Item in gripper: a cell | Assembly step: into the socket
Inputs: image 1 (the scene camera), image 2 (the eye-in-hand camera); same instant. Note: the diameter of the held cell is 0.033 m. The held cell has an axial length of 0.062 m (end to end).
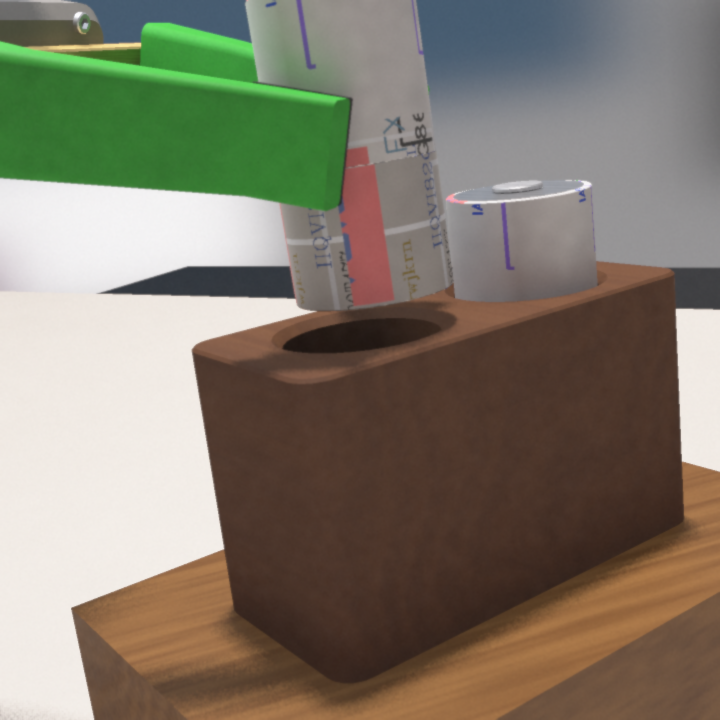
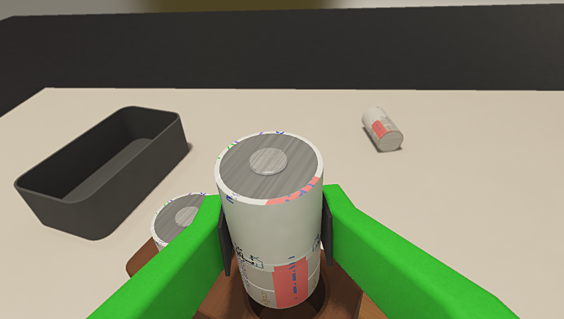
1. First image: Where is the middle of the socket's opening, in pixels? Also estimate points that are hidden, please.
(360, 328)
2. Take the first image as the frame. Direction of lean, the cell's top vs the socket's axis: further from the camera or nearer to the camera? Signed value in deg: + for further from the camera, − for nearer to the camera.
+2
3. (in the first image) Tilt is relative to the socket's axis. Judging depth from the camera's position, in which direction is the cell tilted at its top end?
Away from the camera's position
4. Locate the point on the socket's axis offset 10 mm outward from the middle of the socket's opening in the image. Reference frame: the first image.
(355, 282)
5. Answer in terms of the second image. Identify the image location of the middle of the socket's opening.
(286, 286)
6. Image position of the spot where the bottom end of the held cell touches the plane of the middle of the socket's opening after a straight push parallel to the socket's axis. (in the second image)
(281, 279)
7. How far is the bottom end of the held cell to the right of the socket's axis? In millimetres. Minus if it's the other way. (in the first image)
+4
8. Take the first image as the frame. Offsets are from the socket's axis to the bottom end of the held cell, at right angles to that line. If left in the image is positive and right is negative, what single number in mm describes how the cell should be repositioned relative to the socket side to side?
+4 mm
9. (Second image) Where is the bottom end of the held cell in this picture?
(280, 270)
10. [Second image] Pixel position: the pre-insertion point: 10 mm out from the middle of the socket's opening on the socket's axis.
(285, 272)
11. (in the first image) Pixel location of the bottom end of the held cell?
(375, 293)
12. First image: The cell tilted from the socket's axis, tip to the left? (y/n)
No
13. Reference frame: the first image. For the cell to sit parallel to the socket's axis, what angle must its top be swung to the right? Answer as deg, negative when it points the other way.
+2
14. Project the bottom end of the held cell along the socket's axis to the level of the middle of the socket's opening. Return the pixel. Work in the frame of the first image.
(378, 326)
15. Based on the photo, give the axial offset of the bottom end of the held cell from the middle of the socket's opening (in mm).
7
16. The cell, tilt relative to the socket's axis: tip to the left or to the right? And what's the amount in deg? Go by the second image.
1° right
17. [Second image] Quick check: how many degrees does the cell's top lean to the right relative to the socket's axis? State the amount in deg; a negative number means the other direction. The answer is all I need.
-1
